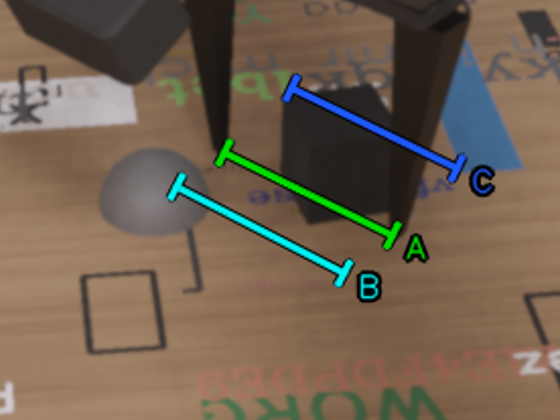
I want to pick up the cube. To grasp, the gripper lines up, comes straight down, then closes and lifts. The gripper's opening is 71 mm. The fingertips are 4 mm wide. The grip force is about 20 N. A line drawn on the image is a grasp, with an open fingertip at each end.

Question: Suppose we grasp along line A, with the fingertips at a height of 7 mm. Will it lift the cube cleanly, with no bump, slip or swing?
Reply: No
